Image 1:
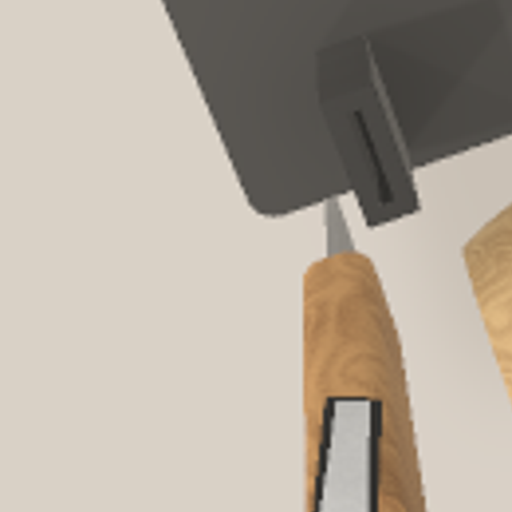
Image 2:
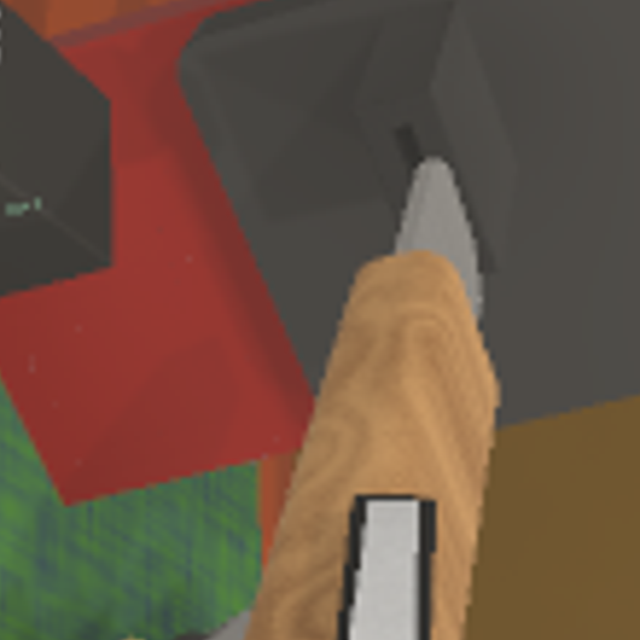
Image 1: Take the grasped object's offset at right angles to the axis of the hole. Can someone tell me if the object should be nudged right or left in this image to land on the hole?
It should be nudged right.
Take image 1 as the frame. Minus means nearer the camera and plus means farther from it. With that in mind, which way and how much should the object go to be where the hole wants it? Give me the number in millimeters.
-7.0 mm
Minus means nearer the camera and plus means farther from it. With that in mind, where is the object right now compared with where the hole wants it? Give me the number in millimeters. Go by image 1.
+7.0 mm
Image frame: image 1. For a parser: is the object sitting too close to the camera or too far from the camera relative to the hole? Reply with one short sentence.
It is too far from the camera.
